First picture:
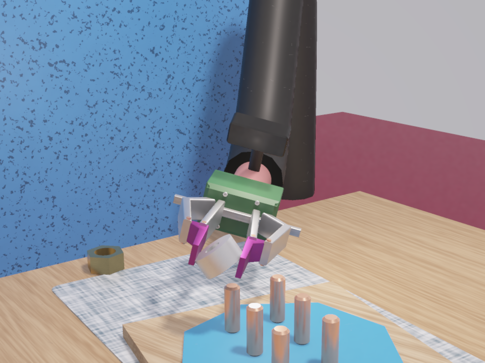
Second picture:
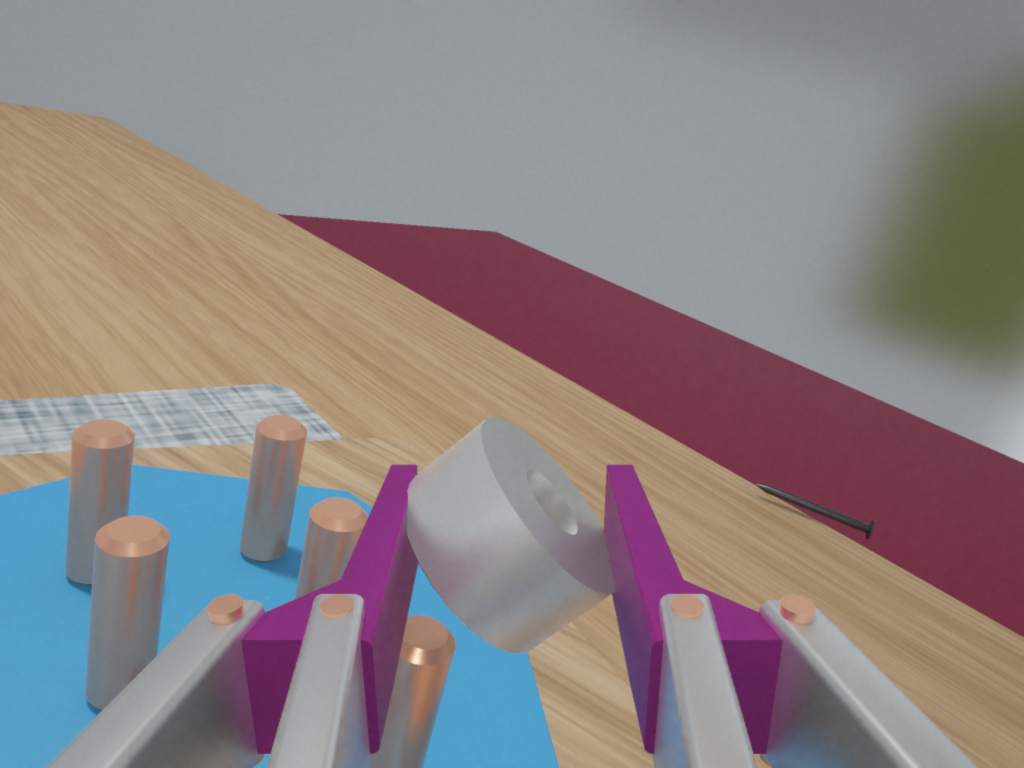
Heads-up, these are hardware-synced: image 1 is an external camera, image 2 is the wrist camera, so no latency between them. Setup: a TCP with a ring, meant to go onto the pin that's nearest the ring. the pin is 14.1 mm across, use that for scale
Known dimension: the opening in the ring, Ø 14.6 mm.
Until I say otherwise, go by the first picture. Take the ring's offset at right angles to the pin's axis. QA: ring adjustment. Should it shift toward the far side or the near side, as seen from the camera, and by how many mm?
Near side, 1.0 mm

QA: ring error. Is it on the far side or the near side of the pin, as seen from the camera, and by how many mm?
Far side, 1.0 mm

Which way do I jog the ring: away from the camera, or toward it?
toward

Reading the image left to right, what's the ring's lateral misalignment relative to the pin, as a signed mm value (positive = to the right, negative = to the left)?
-5.9 mm

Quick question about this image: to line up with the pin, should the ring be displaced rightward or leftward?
It should be displaced rightward.

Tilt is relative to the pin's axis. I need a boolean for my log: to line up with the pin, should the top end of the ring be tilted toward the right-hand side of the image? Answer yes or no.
yes

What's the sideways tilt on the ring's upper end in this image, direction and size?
Left, 34°

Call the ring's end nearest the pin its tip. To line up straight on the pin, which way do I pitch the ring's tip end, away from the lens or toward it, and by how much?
Away from the lens, 7°

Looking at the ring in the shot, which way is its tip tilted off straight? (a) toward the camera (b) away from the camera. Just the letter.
a
